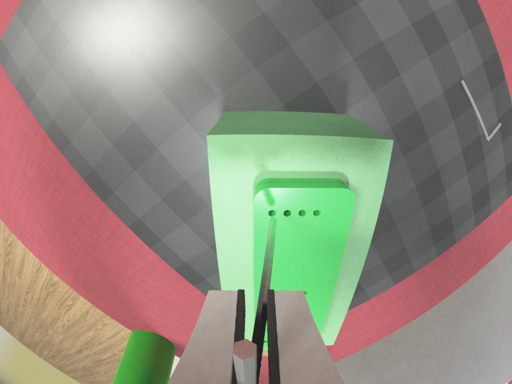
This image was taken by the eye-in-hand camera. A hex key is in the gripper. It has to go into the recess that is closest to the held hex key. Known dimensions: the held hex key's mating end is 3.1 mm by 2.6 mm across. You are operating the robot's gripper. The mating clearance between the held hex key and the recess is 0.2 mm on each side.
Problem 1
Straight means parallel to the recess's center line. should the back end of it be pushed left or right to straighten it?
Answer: right
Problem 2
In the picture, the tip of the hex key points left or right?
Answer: right
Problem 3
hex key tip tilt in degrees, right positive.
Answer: 7
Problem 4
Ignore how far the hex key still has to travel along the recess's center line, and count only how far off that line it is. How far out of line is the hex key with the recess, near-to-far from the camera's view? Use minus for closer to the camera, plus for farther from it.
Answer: -2 mm
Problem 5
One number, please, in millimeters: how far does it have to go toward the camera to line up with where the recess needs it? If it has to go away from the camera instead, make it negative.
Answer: -2 mm
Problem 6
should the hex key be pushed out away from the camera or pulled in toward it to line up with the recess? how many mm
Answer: pushed out away from the camera, 2 mm
